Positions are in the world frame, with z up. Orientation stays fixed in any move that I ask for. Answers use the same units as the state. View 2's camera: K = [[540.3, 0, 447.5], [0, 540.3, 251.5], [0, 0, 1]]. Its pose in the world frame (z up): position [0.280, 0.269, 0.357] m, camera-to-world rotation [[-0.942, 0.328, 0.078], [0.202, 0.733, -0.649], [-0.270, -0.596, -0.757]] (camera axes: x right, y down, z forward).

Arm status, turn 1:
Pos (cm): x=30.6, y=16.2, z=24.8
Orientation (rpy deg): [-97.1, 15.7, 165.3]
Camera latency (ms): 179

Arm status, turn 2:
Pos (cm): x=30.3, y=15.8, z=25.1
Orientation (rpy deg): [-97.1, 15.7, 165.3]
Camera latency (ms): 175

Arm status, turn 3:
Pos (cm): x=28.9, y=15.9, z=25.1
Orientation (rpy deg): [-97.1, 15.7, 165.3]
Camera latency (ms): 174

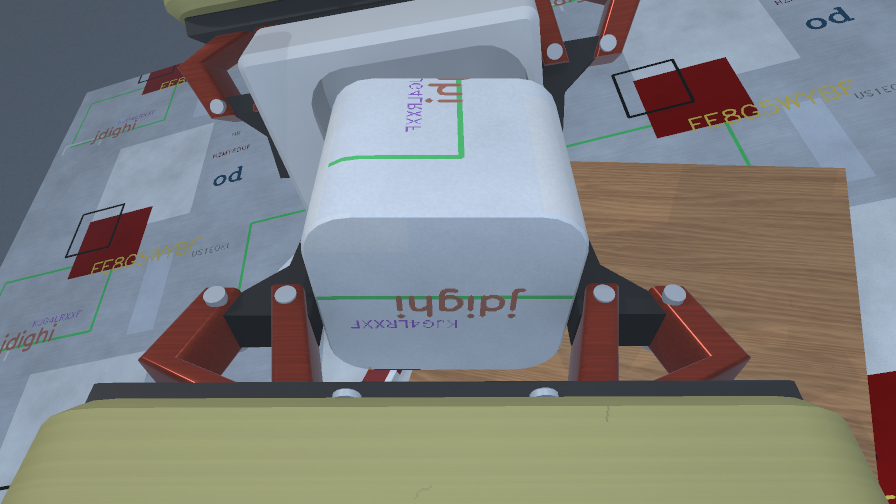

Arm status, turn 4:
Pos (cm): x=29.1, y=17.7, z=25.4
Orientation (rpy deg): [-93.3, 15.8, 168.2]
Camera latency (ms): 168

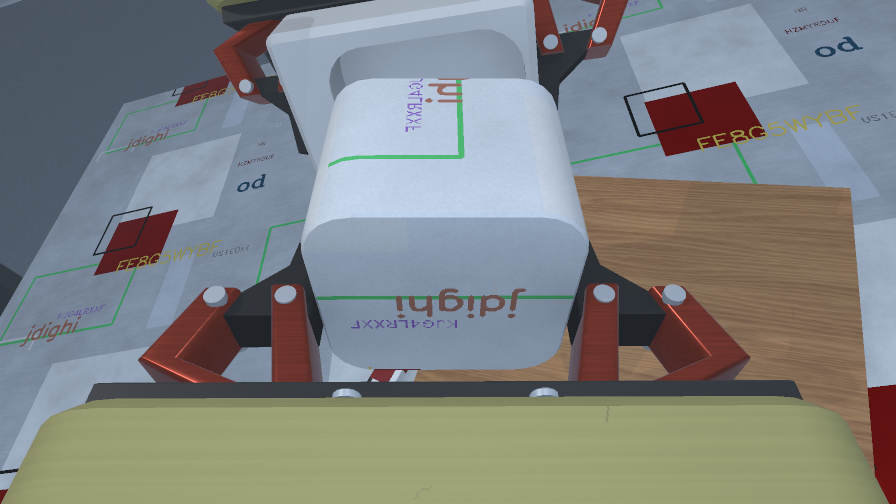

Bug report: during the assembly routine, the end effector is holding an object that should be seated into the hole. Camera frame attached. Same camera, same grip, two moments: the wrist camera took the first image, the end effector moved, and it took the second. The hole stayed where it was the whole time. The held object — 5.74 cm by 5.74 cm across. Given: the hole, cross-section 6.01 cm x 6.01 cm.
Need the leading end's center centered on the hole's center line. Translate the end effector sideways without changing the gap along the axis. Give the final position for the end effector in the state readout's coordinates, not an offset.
x=29.6, y=17.6, z=25.2

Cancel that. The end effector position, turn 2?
x=30.3, y=15.8, z=25.1
